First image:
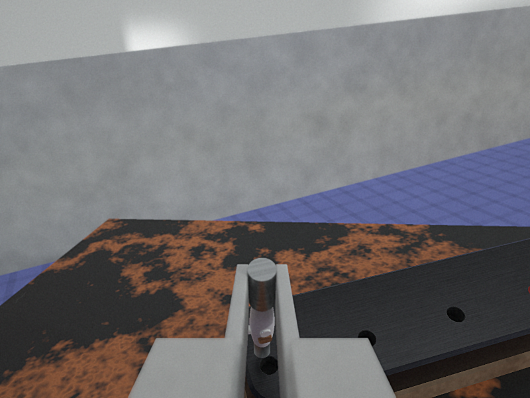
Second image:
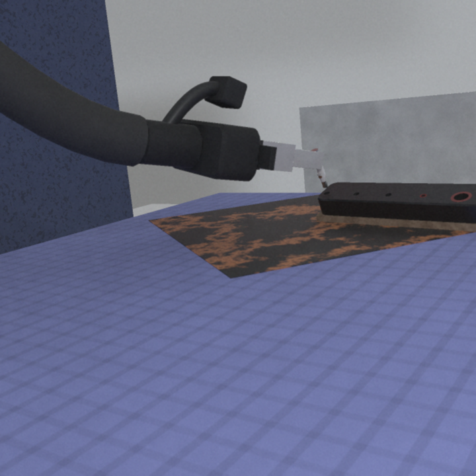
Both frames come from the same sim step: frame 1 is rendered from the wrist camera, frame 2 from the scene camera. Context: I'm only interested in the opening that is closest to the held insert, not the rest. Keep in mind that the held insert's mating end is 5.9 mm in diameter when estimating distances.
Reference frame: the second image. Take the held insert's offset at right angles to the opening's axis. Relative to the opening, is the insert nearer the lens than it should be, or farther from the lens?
Farther
